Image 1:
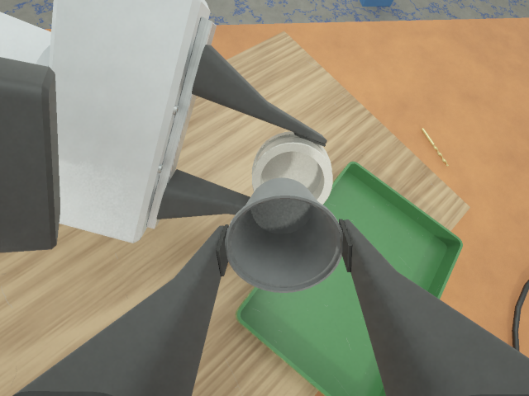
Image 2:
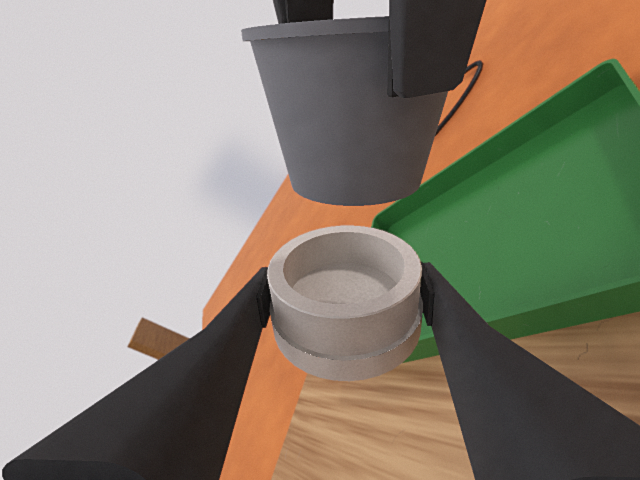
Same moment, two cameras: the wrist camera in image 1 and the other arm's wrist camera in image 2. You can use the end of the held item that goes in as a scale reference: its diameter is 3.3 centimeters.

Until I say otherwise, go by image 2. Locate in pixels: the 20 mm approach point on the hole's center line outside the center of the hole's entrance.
(340, 206)
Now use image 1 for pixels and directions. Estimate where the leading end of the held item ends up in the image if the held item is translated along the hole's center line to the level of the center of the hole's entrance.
(282, 186)
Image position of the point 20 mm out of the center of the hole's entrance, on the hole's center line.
(292, 196)
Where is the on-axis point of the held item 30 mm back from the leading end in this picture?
(283, 241)
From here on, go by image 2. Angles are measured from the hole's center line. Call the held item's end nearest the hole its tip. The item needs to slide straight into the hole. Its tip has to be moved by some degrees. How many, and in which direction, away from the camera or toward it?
2.7 degrees, away from the camera.
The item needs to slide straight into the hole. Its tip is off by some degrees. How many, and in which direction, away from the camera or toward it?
2.7 degrees, toward the camera.
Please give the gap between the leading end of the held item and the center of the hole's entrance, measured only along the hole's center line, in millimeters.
30 mm
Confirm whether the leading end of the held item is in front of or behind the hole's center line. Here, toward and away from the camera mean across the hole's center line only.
In front
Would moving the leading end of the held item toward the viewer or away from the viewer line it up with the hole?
Away
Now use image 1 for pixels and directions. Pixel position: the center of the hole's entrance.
(292, 182)
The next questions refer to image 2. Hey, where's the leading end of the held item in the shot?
(355, 180)
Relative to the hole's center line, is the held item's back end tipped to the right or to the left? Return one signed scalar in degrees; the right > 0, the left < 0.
1.5
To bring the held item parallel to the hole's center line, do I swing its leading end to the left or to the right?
Right
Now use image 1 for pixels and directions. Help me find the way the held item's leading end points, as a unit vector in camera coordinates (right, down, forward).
[0.03, -0.45, 0.89]
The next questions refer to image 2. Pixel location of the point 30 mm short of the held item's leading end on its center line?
(355, 49)
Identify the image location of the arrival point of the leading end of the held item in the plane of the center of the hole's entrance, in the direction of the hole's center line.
(357, 271)
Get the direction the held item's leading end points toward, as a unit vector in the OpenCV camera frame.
[0.05, 0.87, 0.49]
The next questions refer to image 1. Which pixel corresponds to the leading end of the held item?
(281, 207)
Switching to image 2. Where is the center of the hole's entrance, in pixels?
(343, 262)
